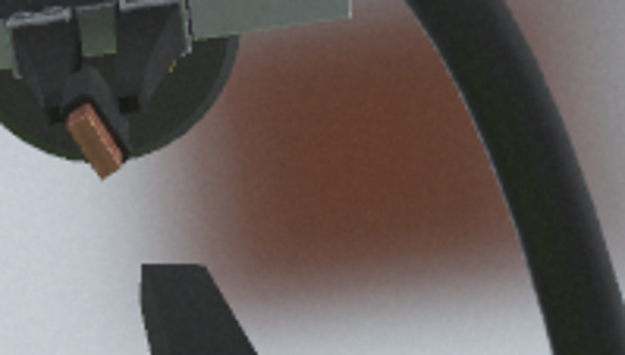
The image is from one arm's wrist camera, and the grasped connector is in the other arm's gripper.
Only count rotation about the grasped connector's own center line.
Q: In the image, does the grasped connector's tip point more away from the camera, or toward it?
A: toward

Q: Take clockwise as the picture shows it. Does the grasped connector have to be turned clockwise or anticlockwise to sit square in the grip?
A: clockwise

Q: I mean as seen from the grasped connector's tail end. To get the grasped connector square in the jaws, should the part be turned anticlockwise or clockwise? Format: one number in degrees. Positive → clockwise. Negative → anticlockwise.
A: -24

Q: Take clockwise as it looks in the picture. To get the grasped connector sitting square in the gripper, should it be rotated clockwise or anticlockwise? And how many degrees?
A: 24° clockwise

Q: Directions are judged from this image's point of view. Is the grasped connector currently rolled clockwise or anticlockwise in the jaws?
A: anticlockwise
